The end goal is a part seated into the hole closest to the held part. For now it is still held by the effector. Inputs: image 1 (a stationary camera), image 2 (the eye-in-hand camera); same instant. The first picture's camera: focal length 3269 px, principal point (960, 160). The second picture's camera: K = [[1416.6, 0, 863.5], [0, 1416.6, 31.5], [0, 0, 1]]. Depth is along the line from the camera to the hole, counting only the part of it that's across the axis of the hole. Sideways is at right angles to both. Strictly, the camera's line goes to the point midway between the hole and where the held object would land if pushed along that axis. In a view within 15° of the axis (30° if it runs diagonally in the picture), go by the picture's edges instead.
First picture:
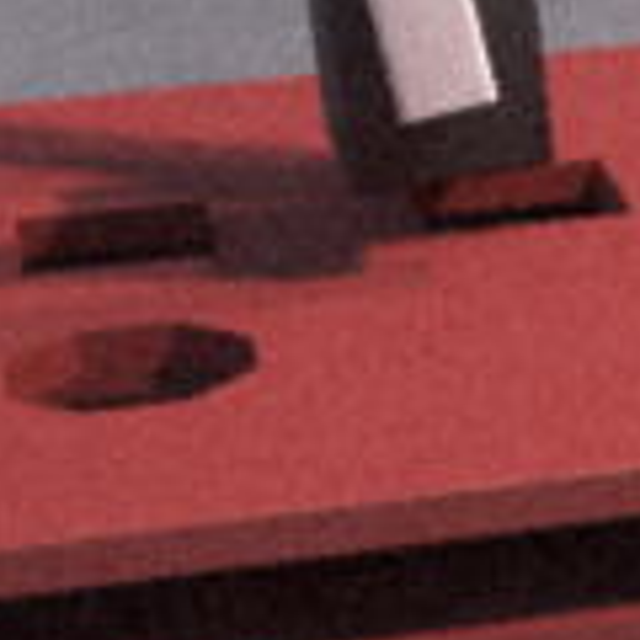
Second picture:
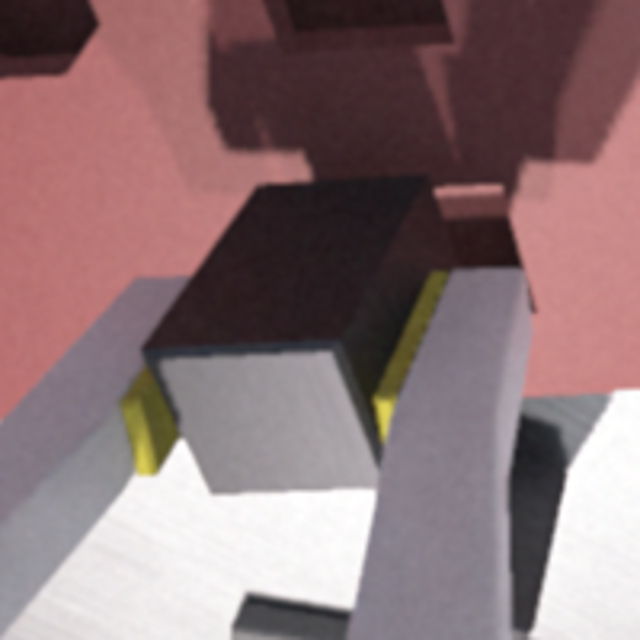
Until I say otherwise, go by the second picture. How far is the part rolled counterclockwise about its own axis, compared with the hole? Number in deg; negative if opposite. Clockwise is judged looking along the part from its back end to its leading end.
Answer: 2
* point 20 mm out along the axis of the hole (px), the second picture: (390, 374)
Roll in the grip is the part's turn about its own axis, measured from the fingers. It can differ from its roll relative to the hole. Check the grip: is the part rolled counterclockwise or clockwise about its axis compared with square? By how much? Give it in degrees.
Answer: counterclockwise, 6 deg
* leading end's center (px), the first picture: (439, 151)
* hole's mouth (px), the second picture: (435, 255)
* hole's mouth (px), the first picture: (516, 195)
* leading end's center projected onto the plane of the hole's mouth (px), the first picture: (443, 214)
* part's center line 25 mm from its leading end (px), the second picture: (286, 396)
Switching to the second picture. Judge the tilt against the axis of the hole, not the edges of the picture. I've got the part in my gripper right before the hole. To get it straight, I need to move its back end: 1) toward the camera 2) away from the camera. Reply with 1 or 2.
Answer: 2
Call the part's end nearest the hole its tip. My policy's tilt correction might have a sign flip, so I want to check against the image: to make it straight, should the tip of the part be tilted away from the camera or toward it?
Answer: The tip should be tilted toward the camera.
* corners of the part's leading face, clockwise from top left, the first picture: (335, 139), (512, 110), (547, 164), (361, 196)
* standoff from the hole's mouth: 7 mm
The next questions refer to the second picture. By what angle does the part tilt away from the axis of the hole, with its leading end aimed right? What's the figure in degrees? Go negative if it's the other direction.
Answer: 4
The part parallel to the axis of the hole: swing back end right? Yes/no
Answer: yes
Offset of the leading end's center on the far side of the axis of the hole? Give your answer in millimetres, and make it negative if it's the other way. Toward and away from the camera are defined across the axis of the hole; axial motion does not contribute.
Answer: -5
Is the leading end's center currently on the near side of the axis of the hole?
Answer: yes
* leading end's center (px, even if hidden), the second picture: (370, 245)
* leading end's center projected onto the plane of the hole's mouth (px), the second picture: (387, 207)
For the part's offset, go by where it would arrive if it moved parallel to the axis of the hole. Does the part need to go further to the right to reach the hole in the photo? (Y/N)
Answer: Y
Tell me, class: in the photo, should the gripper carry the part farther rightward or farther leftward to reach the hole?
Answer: It should carry it farther rightward.
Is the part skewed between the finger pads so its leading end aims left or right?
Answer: right
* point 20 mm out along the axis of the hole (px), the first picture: (504, 16)
